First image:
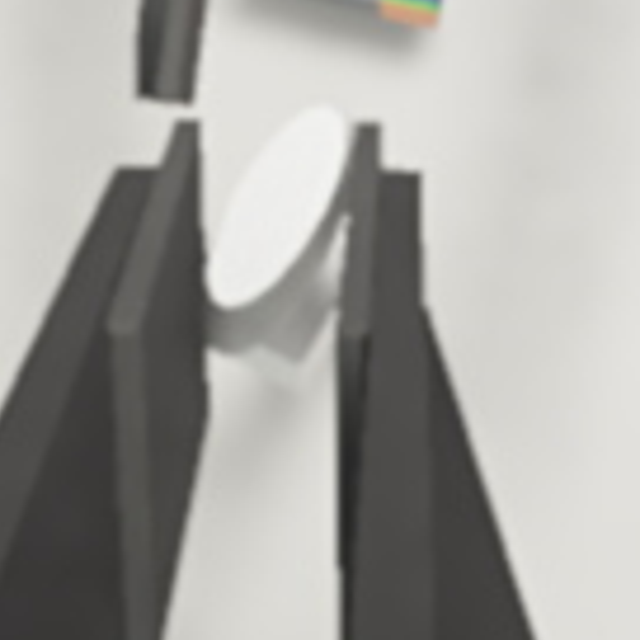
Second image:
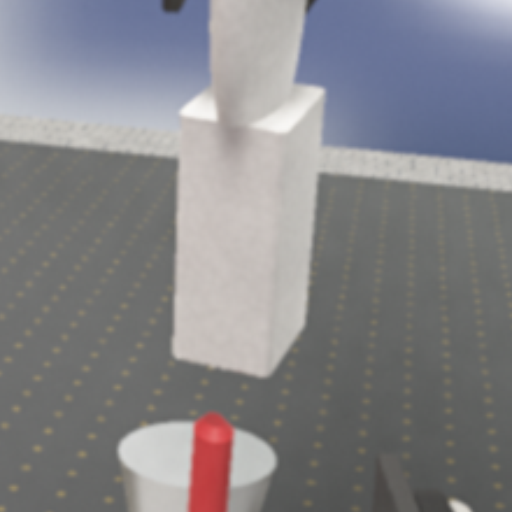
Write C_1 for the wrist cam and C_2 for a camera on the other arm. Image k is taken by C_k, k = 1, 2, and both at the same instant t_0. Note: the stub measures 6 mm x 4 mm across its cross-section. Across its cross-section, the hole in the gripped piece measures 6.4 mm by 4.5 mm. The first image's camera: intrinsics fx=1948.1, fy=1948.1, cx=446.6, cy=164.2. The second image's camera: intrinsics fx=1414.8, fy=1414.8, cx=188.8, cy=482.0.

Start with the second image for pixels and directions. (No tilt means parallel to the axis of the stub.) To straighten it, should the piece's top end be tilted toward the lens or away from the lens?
Away from the lens, 9 degrees.
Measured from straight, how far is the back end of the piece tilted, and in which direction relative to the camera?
9°, toward the camera
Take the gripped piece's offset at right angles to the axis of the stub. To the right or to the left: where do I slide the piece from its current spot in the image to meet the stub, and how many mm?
To the left, 1.8 mm
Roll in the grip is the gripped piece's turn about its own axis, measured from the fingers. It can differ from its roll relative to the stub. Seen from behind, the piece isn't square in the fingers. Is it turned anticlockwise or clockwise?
clockwise
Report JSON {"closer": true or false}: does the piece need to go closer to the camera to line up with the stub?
{"closer": true}
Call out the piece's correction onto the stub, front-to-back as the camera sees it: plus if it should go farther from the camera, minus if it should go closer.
-0.9 mm
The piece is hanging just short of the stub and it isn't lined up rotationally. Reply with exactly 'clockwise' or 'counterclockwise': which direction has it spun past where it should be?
clockwise
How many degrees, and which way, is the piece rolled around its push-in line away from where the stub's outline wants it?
28° clockwise.
